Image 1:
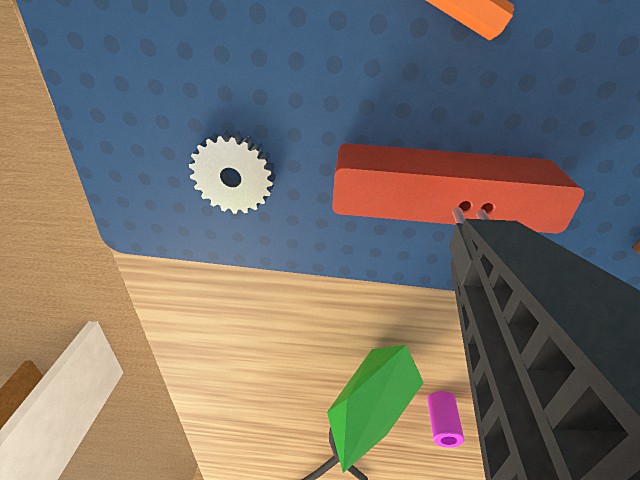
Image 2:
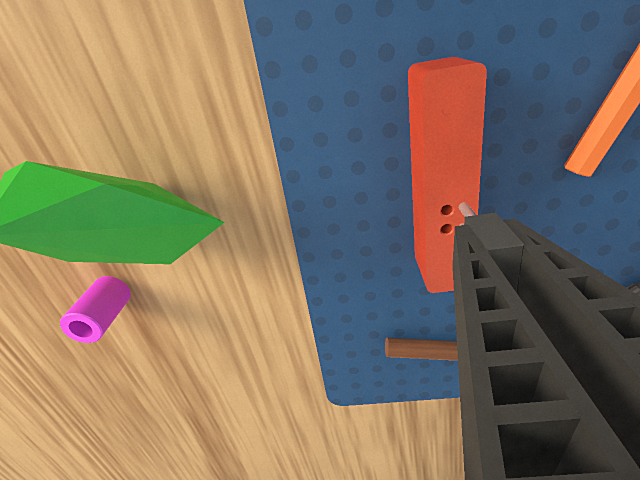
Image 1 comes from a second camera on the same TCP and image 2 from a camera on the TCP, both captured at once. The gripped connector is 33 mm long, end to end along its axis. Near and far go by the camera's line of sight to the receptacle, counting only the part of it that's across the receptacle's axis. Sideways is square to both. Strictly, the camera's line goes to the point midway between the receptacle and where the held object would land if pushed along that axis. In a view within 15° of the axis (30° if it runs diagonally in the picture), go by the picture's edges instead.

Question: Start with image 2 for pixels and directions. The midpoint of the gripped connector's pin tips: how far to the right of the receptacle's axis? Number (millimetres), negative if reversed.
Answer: 5.1

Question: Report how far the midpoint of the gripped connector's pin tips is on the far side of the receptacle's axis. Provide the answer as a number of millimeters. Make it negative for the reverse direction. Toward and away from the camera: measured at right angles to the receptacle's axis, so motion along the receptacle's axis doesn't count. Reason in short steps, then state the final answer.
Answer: Image 2: tip at (462, 216), receptacle at (447, 220)
Image 1: tip at (469, 212), receptacle at (476, 207)
Let g be the gap along the axis, d the offset away from image 2's camera, and s the offset to the right in image 2
s ≈ 5.1 mm
In image 2 it looks 1.6 mm out along the axis: 0.54 g + 0.84 d - 0.03 s = 1.6
In image 1 it looks -2.8 mm across the axis (right is positive): 0.99 d + 0.15 s = -2.8
Solving: g = 8.8 mm, d = -3.6 mm
Answer: -3.6

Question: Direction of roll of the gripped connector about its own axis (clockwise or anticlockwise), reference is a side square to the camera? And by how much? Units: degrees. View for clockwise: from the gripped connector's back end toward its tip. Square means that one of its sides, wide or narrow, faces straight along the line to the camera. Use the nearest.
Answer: clockwise, 30°

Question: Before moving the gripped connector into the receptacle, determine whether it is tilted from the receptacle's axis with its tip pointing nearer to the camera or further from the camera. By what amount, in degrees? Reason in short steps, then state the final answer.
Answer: If it were straight, the gripped connector would be seen about 33° from end-on
It's seen about 33° from end-on
Its back end leans 33 - 33 = 0°
Answer: 0°
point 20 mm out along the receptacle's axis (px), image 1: (492, 239)
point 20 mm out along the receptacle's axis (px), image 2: (464, 249)
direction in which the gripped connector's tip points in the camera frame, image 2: [0.01, -0.51, 0.86]
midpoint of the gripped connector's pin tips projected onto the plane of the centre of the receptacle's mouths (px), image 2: (455, 205)
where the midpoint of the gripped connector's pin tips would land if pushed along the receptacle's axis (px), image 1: (463, 199)

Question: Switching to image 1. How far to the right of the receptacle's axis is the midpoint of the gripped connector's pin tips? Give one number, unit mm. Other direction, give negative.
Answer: -2.9

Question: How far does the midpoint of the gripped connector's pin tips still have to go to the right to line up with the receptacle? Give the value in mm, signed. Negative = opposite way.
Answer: 2.9
